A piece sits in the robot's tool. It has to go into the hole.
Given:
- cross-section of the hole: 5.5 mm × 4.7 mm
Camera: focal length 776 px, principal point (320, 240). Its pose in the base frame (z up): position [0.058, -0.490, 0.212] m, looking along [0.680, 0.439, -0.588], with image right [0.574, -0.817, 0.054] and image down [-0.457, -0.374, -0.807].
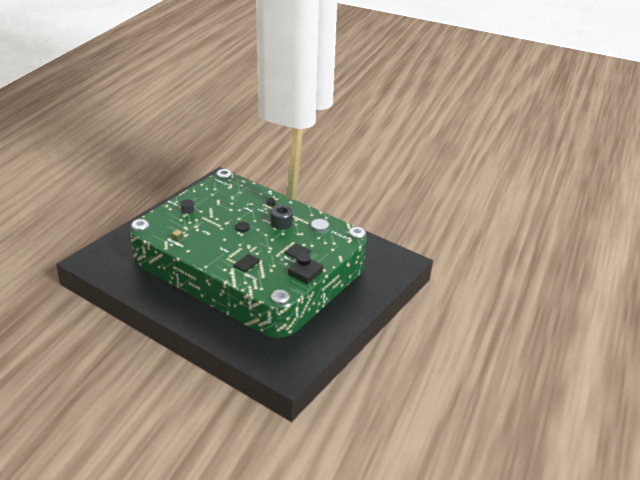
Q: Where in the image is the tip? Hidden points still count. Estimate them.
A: (291, 197)
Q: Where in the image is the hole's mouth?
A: (281, 210)
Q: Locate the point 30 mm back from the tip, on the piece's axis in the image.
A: (297, 132)
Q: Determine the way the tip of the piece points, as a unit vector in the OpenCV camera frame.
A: [-0.10, 0.83, 0.54]
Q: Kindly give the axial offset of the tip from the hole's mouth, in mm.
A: 1.2 mm
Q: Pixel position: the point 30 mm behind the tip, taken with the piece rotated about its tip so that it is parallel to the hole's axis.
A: (293, 134)
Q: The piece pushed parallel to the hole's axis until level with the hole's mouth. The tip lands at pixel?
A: (291, 200)
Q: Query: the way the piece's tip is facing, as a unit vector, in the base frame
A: [-0.07, 0.01, -1.00]
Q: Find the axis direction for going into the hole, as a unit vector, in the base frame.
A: [0.00, 0.00, -1.00]
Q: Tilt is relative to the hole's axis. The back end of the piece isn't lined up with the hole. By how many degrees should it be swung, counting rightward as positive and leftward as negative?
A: -3°
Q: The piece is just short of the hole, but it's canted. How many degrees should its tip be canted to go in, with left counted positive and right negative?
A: -3°
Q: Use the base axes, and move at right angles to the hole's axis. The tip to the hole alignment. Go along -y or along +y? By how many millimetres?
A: -y, 1.6 mm
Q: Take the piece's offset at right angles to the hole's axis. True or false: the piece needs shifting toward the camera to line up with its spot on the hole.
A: True
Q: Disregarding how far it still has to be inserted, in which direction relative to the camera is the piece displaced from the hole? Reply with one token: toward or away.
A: away
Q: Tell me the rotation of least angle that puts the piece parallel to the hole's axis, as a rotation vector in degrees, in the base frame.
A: [-1, -4, 0]
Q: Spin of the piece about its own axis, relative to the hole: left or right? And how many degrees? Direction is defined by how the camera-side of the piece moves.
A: Hard to tell from this view: probably between 4 deg left and 33 deg right. I'd look again from closer, or from another side.
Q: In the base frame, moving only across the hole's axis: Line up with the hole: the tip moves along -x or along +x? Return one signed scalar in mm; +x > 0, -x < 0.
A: -8.5
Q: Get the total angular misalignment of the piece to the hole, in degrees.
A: 4 deg
